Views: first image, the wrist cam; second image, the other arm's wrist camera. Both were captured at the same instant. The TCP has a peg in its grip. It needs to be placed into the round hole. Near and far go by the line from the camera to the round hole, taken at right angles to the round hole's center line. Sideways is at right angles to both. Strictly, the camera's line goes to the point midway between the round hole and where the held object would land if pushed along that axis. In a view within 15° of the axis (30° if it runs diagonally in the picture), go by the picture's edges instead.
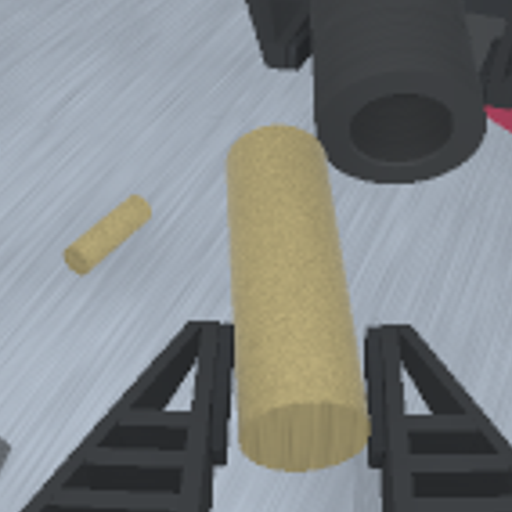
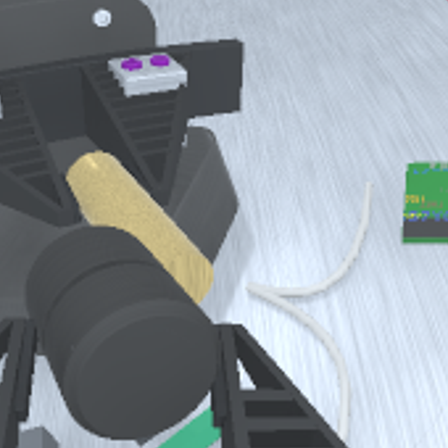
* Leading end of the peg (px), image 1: [276, 164]
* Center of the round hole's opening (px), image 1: [401, 131]
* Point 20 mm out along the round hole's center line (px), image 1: [416, 263]
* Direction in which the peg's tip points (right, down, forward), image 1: [-0.09, -0.77, 0.63]
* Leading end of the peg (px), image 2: [180, 286]
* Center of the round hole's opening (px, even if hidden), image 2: [91, 289]
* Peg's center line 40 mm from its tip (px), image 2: [96, 181]
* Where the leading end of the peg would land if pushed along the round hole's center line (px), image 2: [184, 290]
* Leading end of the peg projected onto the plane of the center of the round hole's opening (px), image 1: [276, 155]
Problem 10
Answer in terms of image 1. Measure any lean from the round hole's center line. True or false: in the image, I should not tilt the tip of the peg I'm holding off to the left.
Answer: True
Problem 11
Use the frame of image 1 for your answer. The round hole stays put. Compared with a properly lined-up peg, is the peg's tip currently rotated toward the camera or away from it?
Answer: The tip is rotated 10° away from the camera.
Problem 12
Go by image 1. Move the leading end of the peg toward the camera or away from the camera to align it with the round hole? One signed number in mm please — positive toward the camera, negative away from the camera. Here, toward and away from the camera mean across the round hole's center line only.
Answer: 3.5
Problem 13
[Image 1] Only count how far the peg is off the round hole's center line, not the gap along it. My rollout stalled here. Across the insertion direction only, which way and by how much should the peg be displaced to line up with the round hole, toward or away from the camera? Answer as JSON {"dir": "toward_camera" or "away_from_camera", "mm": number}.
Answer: {"dir": "toward_camera", "mm": 3.5}
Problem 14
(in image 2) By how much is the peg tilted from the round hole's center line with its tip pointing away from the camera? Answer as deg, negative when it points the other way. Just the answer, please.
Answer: 11
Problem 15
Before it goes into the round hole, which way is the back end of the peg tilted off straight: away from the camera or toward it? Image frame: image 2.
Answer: The back end is tilted 11° toward the camera.
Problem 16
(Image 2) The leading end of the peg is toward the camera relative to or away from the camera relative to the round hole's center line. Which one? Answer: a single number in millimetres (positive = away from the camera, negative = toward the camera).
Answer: 11.6
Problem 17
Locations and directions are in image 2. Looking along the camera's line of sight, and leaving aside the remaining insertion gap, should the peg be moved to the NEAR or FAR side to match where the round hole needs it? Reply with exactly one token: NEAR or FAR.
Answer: NEAR
